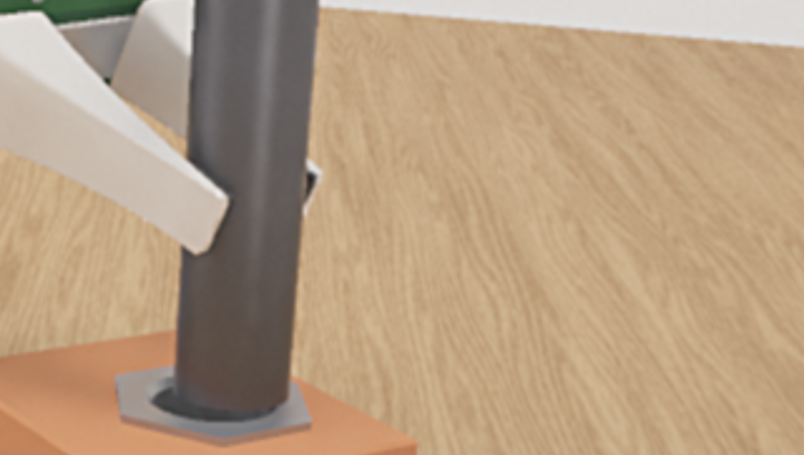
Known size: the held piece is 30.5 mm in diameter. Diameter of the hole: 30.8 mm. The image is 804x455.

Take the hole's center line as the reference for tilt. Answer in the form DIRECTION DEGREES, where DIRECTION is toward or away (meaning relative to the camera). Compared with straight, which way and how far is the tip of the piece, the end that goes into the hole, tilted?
toward 3
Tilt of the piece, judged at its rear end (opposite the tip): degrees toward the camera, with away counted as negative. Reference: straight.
-3°
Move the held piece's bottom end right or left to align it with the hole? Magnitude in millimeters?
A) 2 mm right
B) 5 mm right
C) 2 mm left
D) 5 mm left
D
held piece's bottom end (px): [231, 392]
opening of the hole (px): [211, 397]
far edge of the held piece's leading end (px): [232, 375]
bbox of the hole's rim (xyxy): [152, 376, 270, 419]
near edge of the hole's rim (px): [209, 419]
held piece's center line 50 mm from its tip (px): [243, 200]
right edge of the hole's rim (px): [270, 402]
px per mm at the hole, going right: 3.9
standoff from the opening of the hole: 1 mm
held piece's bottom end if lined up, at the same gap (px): [212, 393]
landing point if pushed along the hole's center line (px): [230, 396]
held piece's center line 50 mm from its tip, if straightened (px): [248, 203]
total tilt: 3°
